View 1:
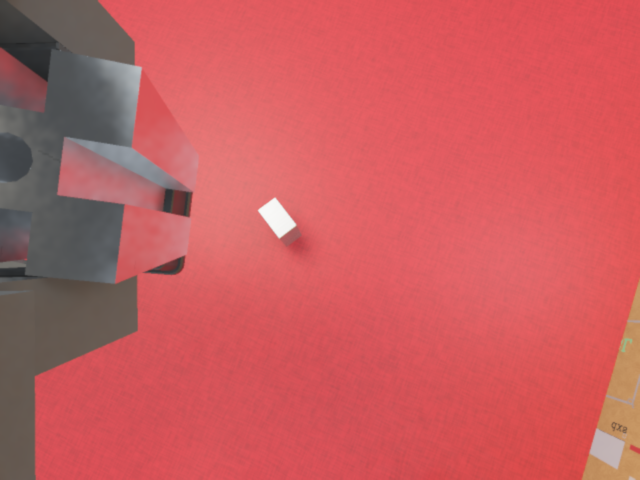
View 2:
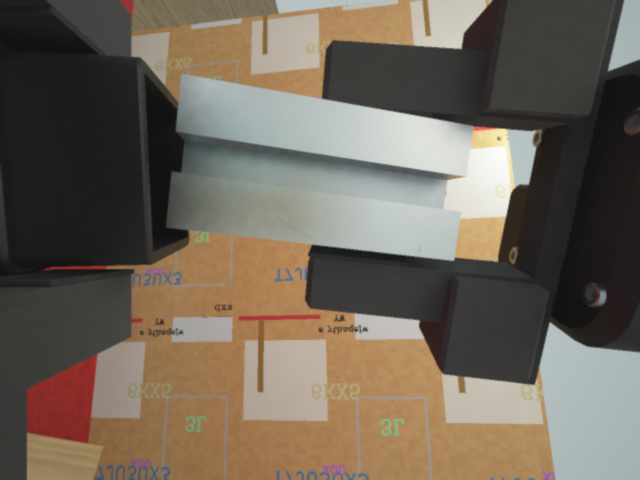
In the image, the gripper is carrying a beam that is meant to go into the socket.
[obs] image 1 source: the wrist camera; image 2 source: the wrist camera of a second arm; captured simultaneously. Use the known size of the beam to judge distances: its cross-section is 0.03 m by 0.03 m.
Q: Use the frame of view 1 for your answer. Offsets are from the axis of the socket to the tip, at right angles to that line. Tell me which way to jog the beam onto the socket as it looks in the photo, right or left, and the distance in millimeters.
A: Left, 9 millimeters

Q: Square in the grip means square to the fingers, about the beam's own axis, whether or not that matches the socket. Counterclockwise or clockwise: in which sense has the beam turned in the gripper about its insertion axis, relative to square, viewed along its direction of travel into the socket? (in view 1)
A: Clockwise

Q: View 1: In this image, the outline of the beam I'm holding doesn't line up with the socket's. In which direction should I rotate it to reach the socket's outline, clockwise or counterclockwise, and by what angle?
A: Counterclockwise, 2°.

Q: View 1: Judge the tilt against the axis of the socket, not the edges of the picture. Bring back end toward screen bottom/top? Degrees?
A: Toward screen top, 7°

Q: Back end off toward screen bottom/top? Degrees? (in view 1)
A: Toward screen bottom, 7°

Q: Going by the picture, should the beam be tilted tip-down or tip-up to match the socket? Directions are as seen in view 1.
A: tip-down

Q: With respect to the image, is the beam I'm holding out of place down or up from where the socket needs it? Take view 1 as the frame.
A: up

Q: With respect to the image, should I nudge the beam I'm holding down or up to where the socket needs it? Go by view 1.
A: down
